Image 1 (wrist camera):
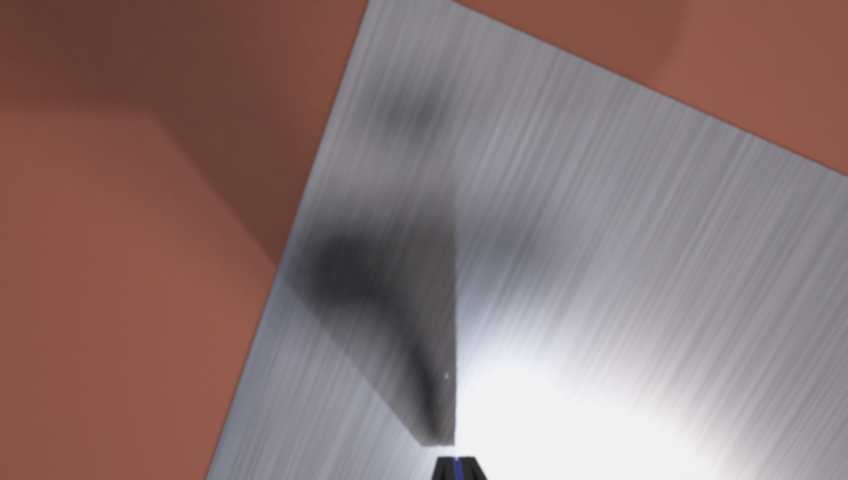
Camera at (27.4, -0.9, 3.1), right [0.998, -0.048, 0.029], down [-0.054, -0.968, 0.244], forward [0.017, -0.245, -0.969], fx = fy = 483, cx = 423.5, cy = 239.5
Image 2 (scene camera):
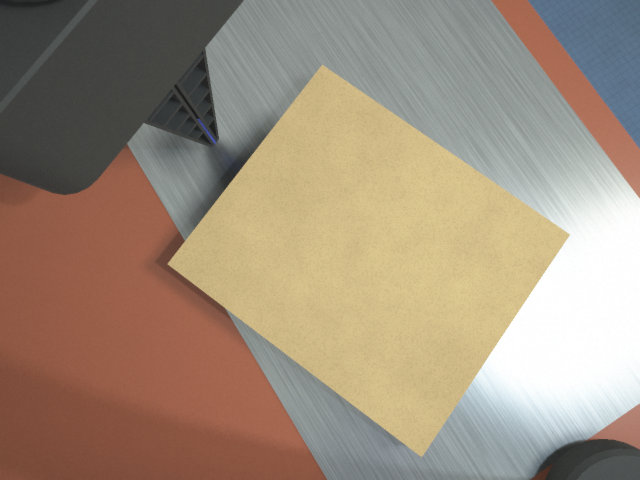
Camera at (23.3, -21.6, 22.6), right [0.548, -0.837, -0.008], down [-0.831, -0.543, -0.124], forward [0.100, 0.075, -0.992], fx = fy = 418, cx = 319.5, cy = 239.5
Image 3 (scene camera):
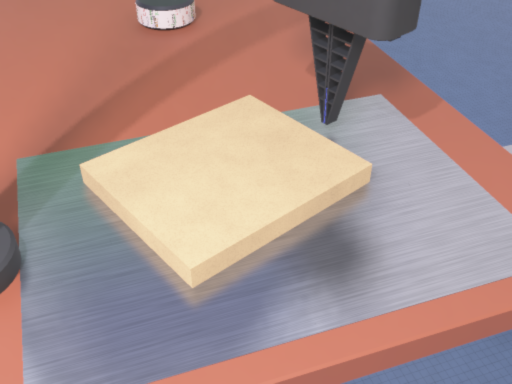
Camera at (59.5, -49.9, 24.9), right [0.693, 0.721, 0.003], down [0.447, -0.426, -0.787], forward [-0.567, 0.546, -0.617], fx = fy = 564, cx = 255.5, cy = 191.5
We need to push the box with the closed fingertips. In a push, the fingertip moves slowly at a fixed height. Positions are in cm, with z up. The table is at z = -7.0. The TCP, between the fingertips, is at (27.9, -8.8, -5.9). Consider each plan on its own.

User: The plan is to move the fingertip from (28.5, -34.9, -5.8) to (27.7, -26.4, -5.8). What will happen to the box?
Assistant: It slides along with almost no turn.

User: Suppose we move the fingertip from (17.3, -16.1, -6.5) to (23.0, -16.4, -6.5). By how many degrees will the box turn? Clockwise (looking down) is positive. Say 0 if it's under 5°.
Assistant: 12

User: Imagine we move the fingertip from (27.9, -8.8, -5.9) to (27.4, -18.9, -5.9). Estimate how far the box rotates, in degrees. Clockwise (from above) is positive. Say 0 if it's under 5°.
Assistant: 0

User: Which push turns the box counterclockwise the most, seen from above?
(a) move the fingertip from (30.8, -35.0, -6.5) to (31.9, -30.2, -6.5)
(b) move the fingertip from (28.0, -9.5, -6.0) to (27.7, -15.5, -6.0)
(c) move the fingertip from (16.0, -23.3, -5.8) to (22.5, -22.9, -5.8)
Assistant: (a)

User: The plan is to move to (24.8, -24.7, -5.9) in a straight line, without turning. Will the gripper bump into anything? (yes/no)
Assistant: yes

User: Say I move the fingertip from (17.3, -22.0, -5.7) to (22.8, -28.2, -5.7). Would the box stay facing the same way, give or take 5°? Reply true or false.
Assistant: false

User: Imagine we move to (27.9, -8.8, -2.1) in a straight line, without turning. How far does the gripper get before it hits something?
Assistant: All the way

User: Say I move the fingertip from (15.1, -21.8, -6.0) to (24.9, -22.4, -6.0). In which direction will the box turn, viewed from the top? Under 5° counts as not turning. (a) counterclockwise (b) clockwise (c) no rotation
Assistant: c

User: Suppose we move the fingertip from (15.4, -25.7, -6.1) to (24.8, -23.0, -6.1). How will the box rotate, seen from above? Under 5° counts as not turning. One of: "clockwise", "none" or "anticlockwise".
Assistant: none

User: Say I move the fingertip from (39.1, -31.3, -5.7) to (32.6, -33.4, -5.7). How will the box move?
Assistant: It slides, and turns clockwise by about 10° (seen from above).
